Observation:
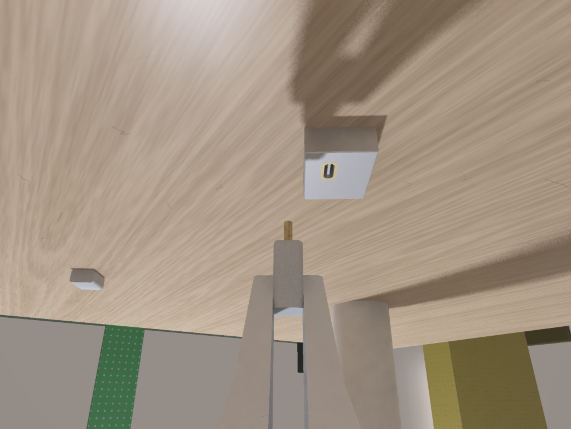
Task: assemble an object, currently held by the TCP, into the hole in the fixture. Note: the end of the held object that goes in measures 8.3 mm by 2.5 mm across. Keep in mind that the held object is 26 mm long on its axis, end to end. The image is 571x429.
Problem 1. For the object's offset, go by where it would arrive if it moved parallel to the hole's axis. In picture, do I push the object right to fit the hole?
Yes
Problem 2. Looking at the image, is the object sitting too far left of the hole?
Yes
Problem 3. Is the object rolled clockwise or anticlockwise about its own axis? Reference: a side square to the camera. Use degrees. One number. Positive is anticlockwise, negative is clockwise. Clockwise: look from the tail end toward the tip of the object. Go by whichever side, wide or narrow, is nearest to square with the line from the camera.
0
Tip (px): x=288, y=225
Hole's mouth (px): x=328, y=171
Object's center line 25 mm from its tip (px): x=288, y=310
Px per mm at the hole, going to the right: 3.2
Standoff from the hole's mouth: 18 mm
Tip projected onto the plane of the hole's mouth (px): x=288, y=172
